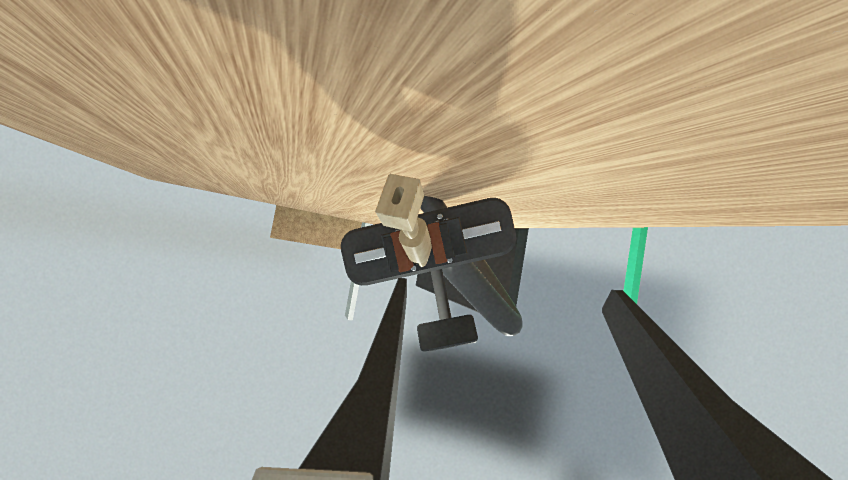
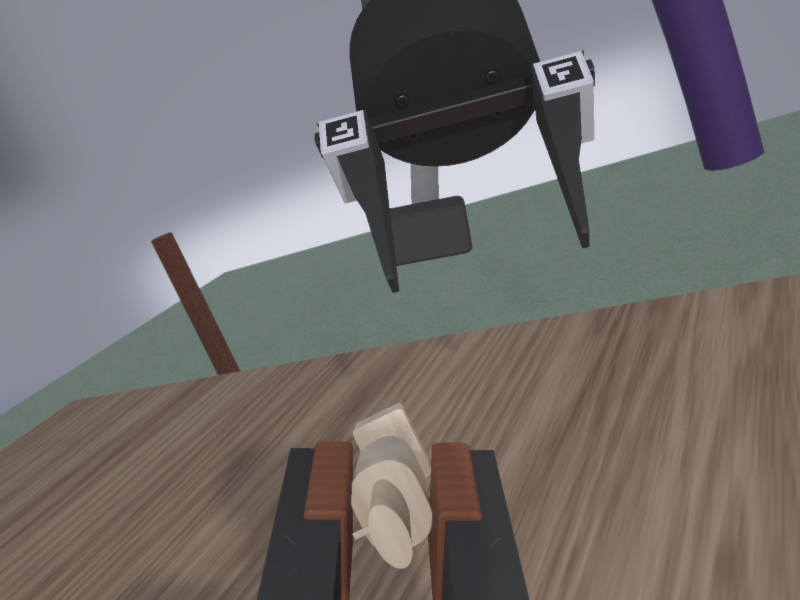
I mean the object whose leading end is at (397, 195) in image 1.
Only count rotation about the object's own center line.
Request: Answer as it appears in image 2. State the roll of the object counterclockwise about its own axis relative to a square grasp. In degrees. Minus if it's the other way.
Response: 26.6

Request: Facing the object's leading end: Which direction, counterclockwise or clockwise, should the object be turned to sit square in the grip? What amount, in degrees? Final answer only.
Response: counterclockwise, 26.6 degrees

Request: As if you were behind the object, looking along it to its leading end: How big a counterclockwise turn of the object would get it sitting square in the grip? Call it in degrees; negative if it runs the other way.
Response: -26.6
